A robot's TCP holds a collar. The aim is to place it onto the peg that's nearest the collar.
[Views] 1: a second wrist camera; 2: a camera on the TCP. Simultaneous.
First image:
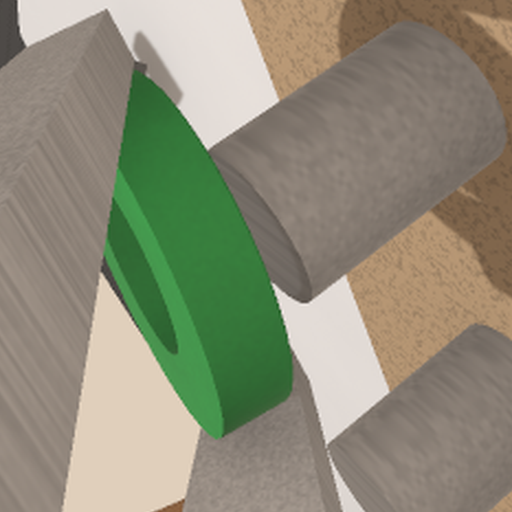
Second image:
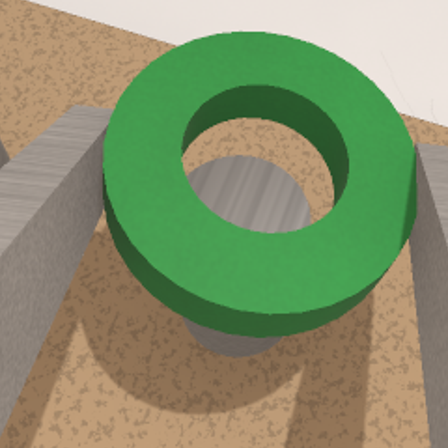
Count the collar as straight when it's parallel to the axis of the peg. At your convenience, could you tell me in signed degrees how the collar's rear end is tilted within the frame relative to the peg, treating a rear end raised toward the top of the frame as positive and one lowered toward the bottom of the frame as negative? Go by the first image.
+8°

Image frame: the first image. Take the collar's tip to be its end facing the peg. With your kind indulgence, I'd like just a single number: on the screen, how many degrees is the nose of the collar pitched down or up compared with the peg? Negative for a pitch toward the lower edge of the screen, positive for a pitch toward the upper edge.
-8°

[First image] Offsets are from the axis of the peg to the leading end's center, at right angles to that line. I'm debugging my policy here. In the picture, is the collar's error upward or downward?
Upward

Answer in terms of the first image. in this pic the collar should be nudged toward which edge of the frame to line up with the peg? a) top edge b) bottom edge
b

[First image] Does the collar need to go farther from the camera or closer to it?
Closer to the camera, by 1.7 mm.
